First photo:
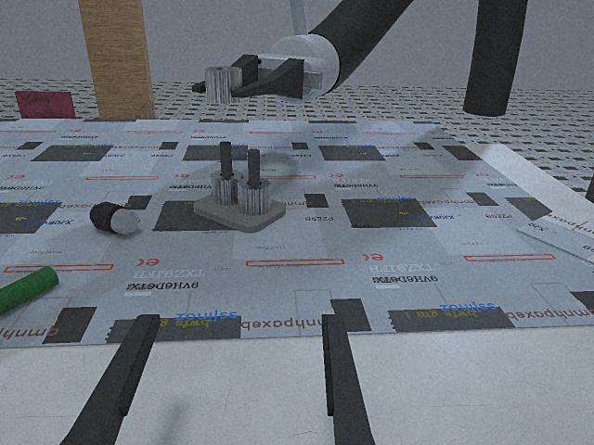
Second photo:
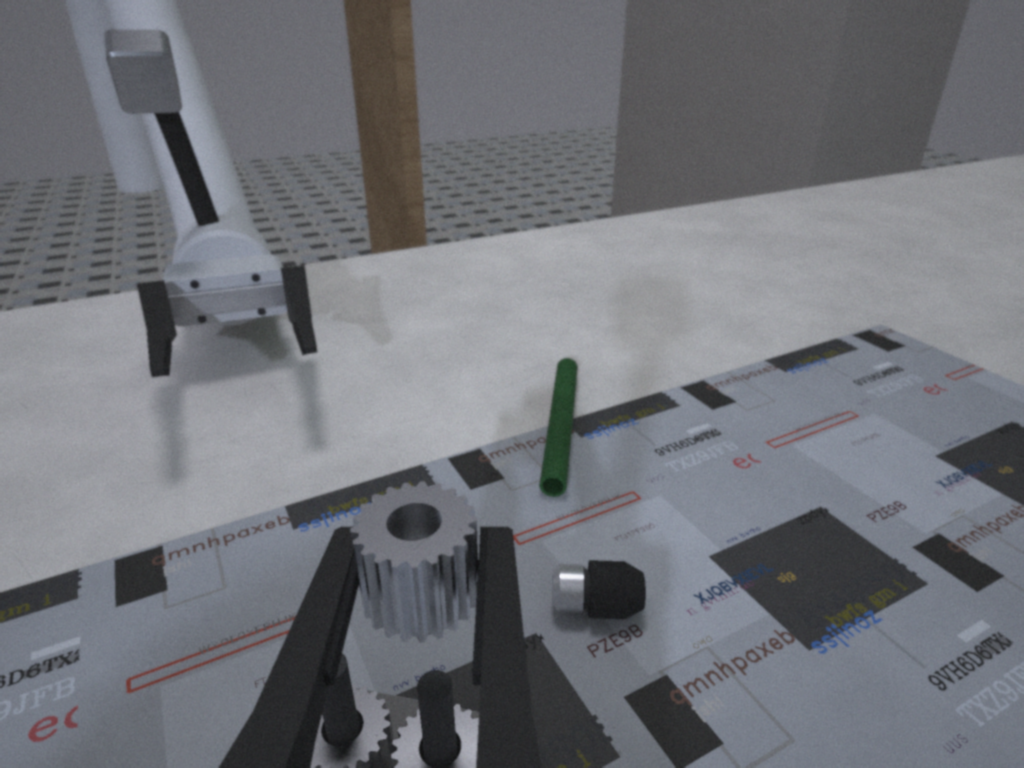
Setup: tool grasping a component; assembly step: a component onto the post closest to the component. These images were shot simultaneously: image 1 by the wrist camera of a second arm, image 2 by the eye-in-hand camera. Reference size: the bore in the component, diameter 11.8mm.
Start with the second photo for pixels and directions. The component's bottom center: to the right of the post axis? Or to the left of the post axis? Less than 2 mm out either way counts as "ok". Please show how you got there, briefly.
Bottom at [421, 594], post at [434, 685]
Gap along the axis ≈ 33.4 mm
Pushed straight on, it lands at [430, 686]
Its miss has a component of 4.3 px to the left
Scale that way ≈ 3.99 px/mm
Offset = 4.3 / 3.99 = 1.1 mm
So: ok
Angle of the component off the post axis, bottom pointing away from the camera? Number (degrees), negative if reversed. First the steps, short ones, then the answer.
If it were straight, the component would be seen about 43° from end-on
It's seen about 42° from end-on
Its rear end leans 43 - 42 = 1° nearer to the camera, so its bottom points further from the camera
So: 1
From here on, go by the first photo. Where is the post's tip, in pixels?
[225, 143]
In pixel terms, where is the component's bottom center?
[224, 99]
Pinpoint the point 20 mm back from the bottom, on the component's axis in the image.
[223, 71]
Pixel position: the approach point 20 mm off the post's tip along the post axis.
[224, 117]
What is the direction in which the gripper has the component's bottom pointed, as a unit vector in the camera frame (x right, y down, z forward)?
[-0.03, 0.88, 0.47]
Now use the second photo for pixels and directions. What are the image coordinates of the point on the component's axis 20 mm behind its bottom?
[415, 528]
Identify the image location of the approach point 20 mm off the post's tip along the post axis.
[429, 632]
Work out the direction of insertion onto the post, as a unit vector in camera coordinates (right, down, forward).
[0.00, 0.86, 0.51]
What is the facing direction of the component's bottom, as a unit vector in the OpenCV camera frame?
[0.00, 0.86, 0.51]
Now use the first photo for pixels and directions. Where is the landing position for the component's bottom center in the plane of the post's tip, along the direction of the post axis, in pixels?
[226, 143]
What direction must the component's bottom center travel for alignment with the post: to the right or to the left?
left
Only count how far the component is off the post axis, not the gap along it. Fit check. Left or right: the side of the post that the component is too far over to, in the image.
Right
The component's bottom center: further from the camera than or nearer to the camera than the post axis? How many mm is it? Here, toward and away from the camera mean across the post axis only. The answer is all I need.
nearer, 0.3 mm
